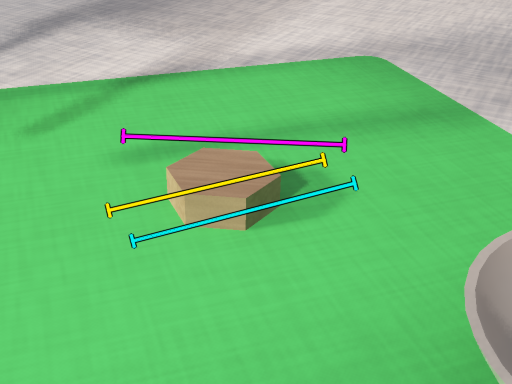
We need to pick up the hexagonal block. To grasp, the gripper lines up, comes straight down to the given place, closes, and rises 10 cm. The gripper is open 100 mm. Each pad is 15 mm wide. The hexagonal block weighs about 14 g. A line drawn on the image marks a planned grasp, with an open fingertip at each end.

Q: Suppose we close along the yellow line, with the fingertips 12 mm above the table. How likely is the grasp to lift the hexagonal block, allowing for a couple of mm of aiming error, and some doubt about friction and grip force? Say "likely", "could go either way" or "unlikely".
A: likely
